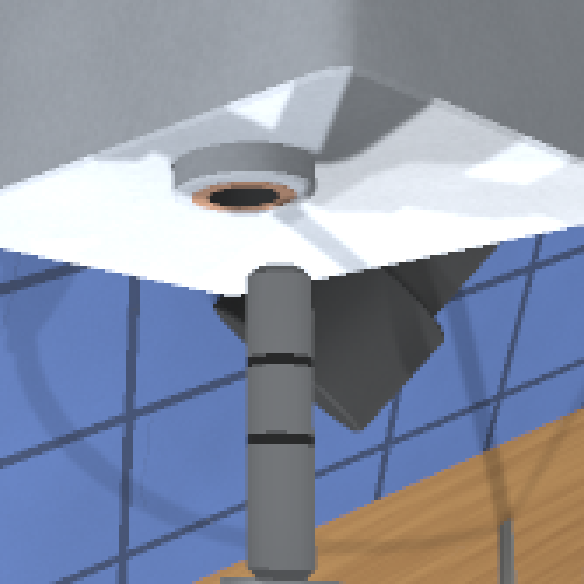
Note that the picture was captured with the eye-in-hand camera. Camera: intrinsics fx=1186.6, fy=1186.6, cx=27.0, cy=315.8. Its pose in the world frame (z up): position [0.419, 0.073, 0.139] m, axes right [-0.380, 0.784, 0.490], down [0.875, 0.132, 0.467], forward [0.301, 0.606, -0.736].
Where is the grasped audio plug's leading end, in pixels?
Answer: (278, 269)

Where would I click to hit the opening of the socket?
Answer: (243, 197)

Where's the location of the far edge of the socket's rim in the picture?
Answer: (244, 207)

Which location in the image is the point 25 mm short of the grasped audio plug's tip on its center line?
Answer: (280, 525)

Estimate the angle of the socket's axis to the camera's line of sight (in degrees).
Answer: 73°

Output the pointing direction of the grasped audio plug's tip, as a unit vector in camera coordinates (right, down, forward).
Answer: [0.03, -0.98, 0.19]

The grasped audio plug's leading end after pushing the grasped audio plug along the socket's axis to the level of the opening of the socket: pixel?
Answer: (276, 201)

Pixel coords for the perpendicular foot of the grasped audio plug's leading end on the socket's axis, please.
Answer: (244, 265)

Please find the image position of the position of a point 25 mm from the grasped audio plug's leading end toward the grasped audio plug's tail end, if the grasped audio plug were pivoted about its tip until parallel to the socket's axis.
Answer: (285, 525)

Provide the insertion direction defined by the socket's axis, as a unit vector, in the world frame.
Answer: [-0.81, 0.00, -0.59]

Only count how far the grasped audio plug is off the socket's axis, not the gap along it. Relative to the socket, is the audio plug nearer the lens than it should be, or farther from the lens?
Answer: Farther

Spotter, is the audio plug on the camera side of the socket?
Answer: No

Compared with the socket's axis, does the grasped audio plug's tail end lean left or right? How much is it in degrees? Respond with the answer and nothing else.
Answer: left, 1°

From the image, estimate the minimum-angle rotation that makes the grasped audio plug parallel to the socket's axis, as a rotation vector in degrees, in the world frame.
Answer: [0, -1, 1]
